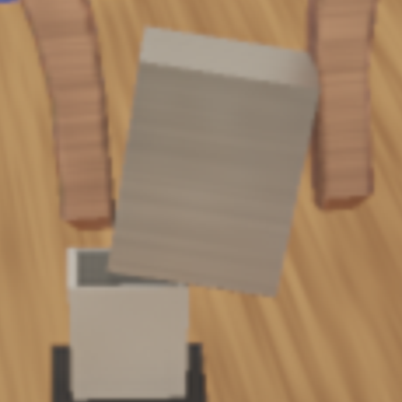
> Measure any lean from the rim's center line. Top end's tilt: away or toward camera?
away
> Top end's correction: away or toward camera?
toward
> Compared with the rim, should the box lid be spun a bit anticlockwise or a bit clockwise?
anticlockwise
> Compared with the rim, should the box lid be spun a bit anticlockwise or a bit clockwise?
anticlockwise
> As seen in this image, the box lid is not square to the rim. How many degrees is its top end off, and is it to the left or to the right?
7 degrees, to the right
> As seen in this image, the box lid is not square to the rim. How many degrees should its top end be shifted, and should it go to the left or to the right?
7 degrees, to the left
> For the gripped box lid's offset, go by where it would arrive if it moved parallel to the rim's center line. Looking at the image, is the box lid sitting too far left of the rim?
No
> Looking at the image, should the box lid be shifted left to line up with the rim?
Yes
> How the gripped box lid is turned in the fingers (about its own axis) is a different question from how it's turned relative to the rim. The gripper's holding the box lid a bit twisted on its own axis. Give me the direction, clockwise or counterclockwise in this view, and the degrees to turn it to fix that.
Counterclockwise, 7°
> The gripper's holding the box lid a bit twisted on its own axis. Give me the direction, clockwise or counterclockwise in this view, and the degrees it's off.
Clockwise, 7°
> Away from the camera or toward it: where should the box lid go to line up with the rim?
Away from it
